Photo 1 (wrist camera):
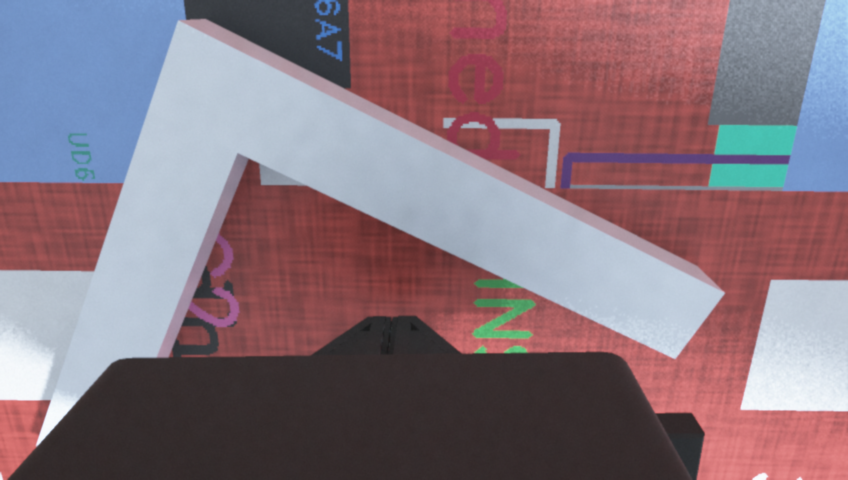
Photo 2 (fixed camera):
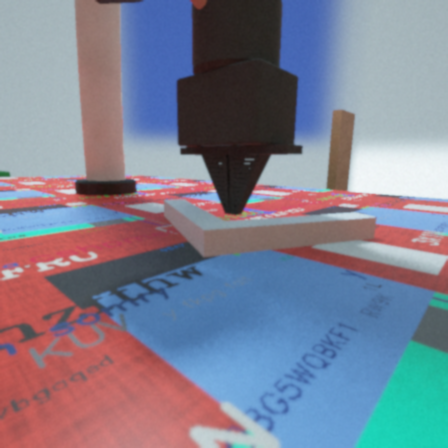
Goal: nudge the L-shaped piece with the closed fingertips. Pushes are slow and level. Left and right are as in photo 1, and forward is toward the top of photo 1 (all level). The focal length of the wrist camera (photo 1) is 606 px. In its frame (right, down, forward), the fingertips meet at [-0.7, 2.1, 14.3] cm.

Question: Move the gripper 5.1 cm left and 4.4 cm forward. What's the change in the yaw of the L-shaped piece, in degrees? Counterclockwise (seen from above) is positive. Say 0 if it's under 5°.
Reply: 0

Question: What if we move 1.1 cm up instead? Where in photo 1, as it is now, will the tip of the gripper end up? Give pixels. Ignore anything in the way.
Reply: [389, 356]

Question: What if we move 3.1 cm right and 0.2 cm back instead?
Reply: [522, 336]

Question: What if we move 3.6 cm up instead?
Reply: [381, 428]

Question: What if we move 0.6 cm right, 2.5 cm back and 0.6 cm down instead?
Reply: [419, 404]
